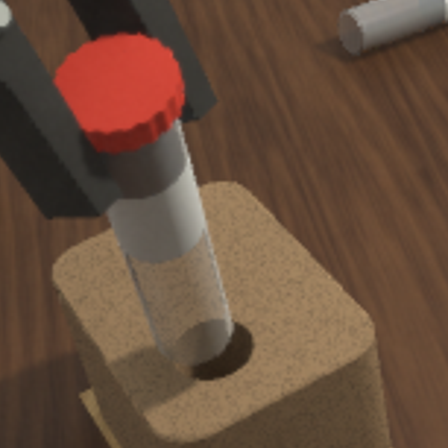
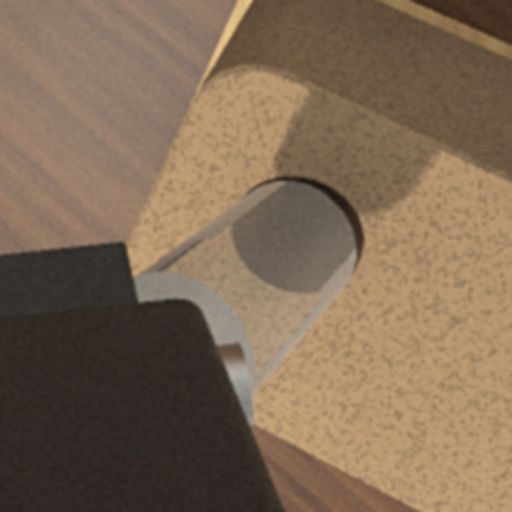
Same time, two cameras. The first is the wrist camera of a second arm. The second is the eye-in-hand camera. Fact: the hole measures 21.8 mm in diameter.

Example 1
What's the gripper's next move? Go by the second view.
Swing the held part's back end 12° right and 7° farther from the camera, pivoting on its tip. Shift the held part 4.1 mm farther from the camera. Then push it straight in.
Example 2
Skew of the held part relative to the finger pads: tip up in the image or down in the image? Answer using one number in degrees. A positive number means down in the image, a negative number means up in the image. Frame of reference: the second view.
10
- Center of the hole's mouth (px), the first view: [212, 349]
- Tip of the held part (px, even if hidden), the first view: [193, 331]
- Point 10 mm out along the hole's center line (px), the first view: [205, 322]
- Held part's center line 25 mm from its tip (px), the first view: [176, 278]
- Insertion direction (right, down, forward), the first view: [0.19, 0.73, 0.66]
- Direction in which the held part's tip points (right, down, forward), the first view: [0.15, 0.55, 0.82]
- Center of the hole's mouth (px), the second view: [296, 235]
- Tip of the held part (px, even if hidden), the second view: [293, 242]
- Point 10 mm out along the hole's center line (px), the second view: [288, 264]
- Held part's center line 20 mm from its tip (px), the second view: [250, 282]
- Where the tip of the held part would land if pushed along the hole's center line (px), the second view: [301, 213]
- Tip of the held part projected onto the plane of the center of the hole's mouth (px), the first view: [201, 358]
